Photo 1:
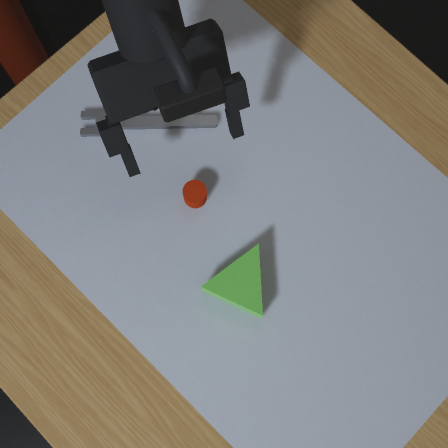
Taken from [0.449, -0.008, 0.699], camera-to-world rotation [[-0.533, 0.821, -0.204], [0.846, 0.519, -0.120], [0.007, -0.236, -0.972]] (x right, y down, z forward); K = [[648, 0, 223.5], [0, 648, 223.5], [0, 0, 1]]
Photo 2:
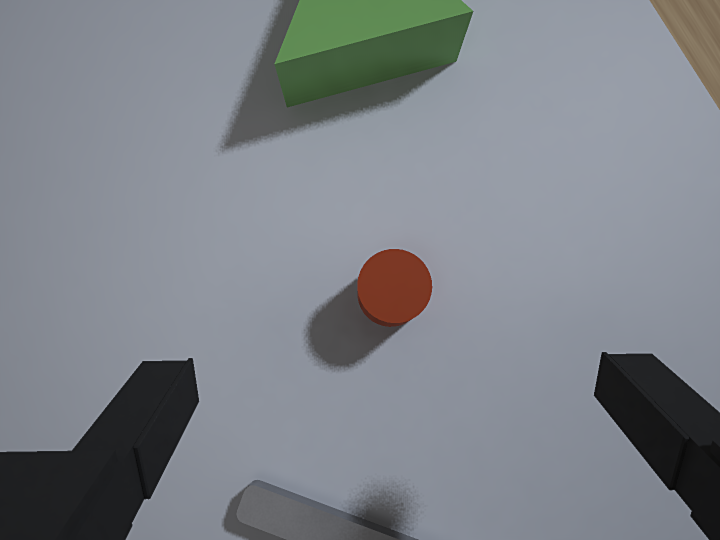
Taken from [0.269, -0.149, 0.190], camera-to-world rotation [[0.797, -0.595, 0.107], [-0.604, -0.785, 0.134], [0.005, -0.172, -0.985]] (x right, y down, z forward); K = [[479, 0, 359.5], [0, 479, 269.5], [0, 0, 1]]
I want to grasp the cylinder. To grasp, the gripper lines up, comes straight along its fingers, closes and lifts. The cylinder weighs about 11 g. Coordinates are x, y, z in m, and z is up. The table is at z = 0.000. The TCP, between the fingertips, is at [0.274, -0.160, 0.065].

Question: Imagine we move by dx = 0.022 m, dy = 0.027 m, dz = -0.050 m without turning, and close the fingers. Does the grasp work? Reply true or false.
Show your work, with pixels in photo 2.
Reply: Open fingertips: [250, 274] and [526, 270]
Their height above the table: 0.015 m
Way in: clear.
The fingers overlap it by 0.013 m from their tips.
Width at the pads: 0.025 m
Once gripped, the pads press on it head-on.
Weight: about 11 g
Center of mass: [392, 289]
The pads can hold that.
Answer: true

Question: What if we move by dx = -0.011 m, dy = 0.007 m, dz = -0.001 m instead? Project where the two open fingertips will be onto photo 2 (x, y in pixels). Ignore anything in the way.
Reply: [147, 382] and [544, 376]

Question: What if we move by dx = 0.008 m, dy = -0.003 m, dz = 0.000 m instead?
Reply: [230, 370] and [629, 363]

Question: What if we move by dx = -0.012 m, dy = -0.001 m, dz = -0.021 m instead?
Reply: [188, 405] and [533, 400]

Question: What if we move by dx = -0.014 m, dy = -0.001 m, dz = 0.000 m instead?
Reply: [152, 418] and [558, 411]
